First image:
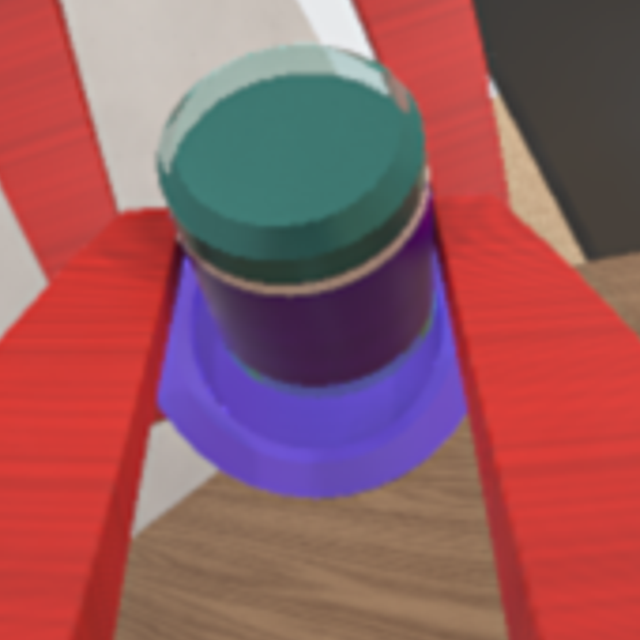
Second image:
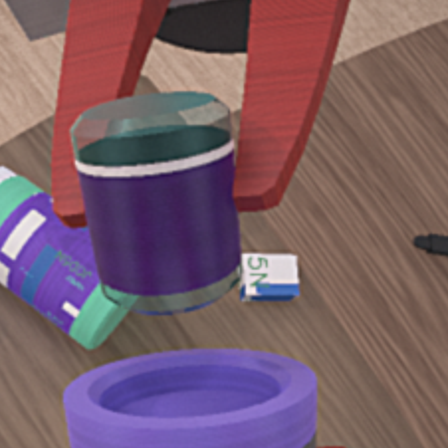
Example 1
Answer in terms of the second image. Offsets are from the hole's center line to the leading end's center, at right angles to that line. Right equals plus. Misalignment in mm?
-2 mm
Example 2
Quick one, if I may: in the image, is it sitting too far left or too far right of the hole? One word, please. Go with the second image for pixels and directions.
left
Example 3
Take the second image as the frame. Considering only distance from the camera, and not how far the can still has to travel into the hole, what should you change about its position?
Move it closer to the camera
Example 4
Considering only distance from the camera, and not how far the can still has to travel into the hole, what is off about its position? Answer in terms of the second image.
It is too far from the camera
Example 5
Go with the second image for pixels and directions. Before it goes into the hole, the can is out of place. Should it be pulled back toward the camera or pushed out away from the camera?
Pulled back
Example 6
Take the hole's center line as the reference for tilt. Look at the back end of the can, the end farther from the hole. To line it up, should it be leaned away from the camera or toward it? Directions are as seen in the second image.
Away
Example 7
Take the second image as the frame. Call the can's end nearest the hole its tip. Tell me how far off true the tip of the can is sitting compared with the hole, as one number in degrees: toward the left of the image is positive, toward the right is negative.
-3°
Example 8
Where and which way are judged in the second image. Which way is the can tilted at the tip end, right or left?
Right
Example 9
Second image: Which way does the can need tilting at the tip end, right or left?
Left
